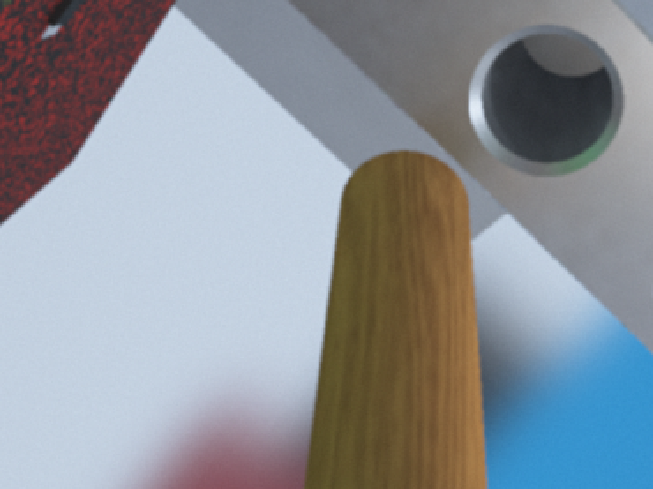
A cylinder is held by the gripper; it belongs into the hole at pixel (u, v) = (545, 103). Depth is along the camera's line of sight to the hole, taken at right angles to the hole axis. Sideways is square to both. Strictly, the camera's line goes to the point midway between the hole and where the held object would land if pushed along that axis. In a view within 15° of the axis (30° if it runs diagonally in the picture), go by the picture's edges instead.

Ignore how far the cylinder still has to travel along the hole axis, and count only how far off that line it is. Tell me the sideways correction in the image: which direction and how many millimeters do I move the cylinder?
Right, 16 mm
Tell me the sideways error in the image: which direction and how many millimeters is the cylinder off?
Left, 16 mm
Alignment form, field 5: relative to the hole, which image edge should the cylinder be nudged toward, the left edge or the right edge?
Right edge
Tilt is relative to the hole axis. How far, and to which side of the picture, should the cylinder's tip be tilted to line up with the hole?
13° to the right
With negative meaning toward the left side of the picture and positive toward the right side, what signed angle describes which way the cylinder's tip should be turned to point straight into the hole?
+13°
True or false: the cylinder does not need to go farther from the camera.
True
